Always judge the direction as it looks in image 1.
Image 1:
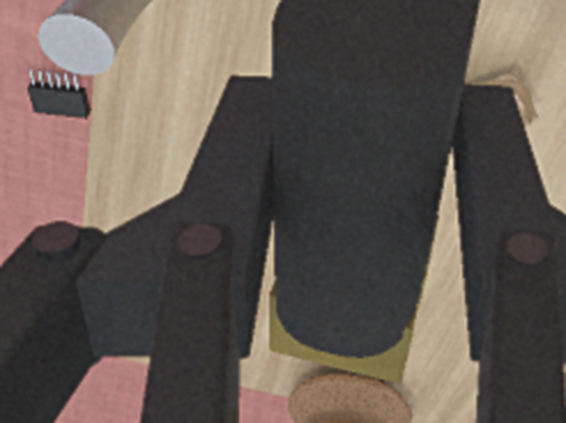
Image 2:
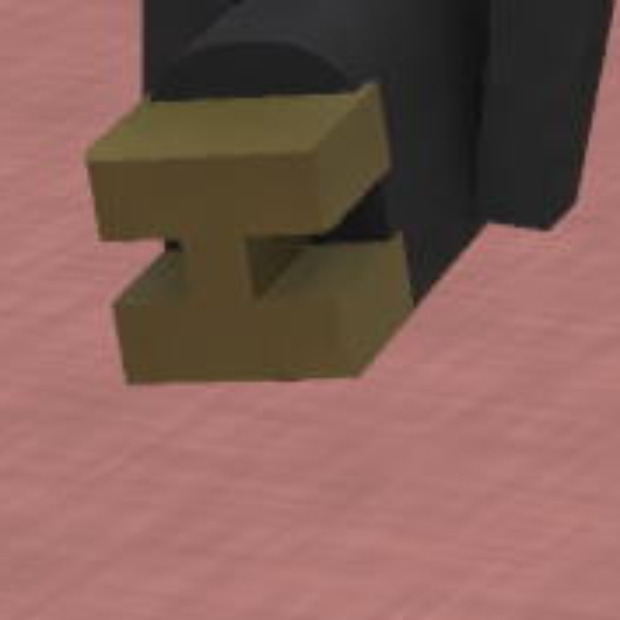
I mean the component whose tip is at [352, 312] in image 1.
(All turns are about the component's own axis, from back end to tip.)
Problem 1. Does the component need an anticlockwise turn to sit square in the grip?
Yes
